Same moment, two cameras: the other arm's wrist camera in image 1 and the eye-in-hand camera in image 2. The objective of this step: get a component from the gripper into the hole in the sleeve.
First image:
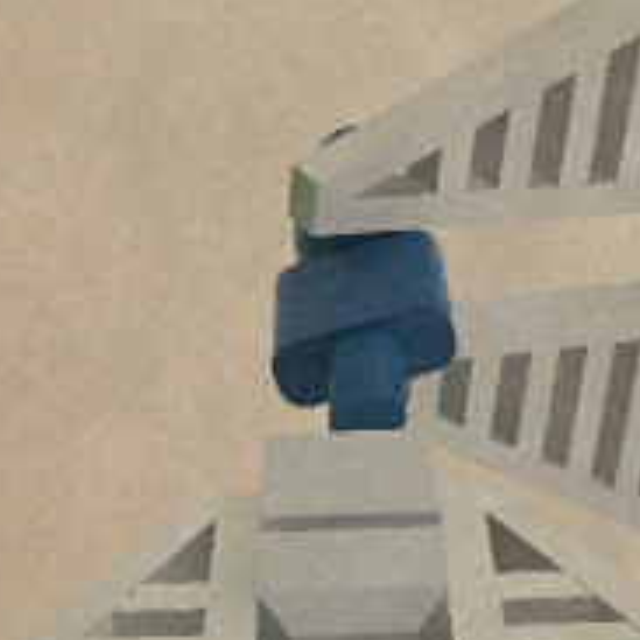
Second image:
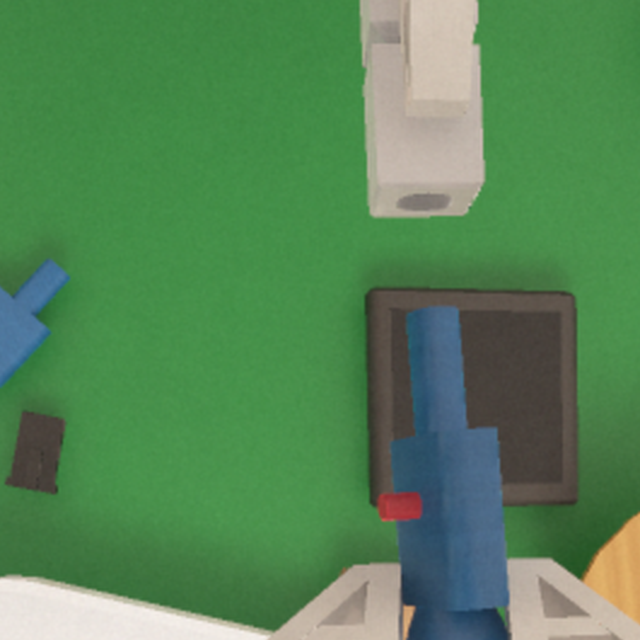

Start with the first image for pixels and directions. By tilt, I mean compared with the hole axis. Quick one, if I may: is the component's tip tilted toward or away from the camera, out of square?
Away
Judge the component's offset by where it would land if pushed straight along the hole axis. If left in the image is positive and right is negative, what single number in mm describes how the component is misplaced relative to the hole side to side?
-1.6 mm
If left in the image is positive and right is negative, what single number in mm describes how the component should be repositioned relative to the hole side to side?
+1.6 mm
